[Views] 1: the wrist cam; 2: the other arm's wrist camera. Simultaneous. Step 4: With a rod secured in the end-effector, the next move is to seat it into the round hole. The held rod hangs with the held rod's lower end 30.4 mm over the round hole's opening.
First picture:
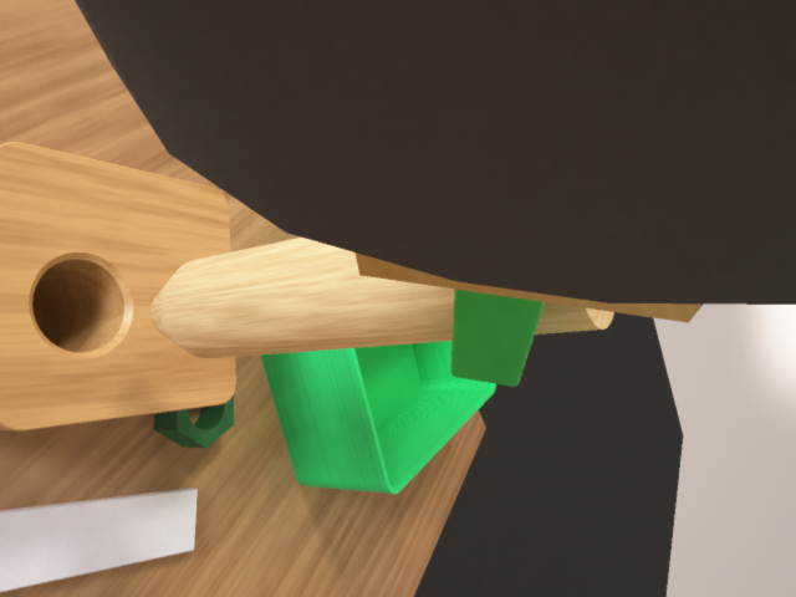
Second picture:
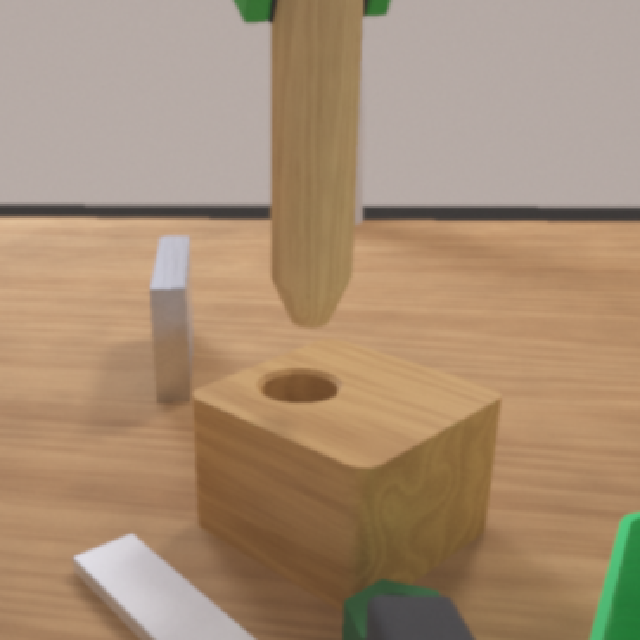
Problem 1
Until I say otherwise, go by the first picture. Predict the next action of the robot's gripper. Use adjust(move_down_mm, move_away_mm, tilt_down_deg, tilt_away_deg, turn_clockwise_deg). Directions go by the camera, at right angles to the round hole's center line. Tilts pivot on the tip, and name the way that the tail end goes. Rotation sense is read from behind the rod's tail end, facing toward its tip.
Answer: adjust(-6.8, -8.5, 0, 0, 0)
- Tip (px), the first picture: (170, 313)
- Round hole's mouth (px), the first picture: (84, 305)
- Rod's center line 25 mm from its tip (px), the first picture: (225, 305)
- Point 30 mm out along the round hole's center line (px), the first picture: (141, 295)
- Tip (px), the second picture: (310, 321)
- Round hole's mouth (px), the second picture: (299, 384)
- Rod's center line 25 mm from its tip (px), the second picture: (311, 255)
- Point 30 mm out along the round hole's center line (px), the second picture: (300, 313)
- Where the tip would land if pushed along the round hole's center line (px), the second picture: (308, 395)
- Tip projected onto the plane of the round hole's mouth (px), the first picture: (112, 321)
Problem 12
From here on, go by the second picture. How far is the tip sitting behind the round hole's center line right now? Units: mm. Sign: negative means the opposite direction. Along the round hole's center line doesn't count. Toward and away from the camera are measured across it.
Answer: -10
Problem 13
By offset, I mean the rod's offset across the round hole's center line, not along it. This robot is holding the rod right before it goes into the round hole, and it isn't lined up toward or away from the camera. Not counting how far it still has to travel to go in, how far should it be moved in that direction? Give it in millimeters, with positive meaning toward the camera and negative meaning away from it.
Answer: -10 mm
